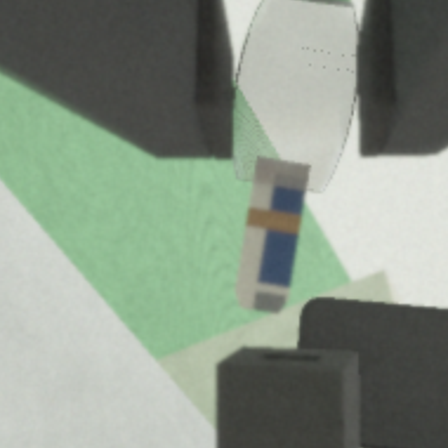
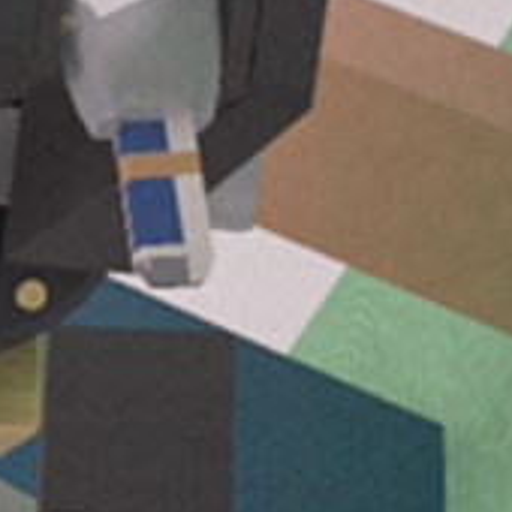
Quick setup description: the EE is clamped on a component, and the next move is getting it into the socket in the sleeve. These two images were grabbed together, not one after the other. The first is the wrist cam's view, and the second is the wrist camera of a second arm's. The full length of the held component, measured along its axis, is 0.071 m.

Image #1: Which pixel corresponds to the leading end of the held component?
(259, 309)
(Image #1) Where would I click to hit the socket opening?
(289, 357)
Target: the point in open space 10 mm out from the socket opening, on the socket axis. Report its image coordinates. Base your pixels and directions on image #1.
(288, 270)
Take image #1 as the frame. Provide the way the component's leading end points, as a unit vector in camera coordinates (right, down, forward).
[-0.16, 0.99, -0.01]
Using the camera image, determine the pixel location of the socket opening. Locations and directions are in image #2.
(133, 344)
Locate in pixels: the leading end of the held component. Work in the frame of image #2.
(178, 285)
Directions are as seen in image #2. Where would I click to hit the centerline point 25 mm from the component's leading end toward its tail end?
(135, 20)
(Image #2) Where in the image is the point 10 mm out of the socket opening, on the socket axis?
(136, 232)
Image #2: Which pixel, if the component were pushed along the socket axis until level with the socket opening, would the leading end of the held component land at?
(176, 346)
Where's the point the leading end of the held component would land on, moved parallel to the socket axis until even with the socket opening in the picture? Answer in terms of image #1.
(259, 355)
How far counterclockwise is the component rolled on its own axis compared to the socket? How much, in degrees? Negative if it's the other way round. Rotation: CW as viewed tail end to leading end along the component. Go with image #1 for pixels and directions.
14
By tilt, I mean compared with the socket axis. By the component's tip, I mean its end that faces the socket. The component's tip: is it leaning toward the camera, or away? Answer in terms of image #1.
away
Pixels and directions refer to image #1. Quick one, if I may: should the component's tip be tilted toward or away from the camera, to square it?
Toward
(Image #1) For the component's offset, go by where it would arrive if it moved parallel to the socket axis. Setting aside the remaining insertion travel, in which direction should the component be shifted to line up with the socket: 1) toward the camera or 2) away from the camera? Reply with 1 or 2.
1
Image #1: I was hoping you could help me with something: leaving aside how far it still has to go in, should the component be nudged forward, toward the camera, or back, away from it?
forward
